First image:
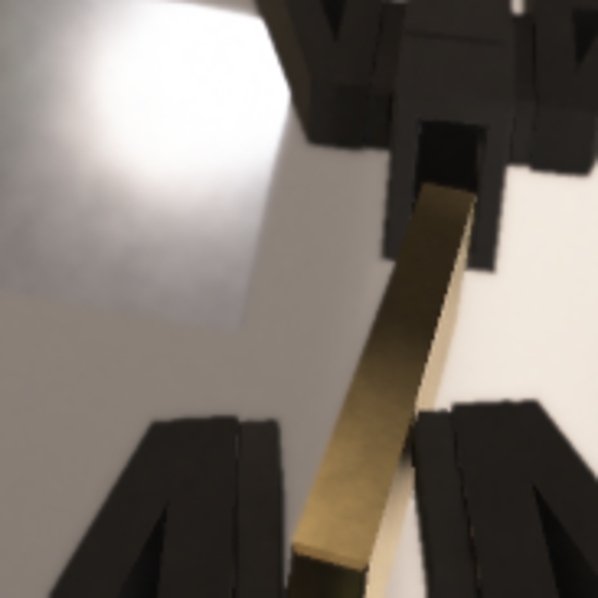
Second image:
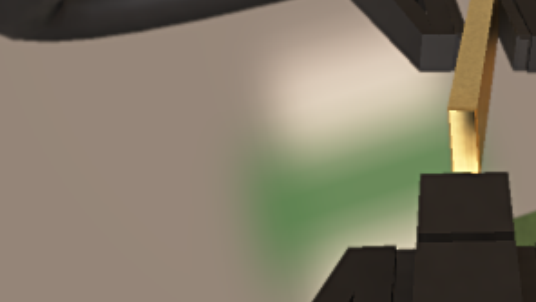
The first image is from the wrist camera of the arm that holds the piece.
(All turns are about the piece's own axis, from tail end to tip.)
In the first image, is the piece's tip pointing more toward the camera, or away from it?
Away
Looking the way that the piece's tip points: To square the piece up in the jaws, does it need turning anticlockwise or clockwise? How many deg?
9.4 deg anticlockwise
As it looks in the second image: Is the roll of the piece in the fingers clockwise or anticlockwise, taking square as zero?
Anticlockwise
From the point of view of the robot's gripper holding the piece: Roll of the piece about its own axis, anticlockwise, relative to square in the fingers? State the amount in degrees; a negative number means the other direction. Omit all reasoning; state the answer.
-9.4
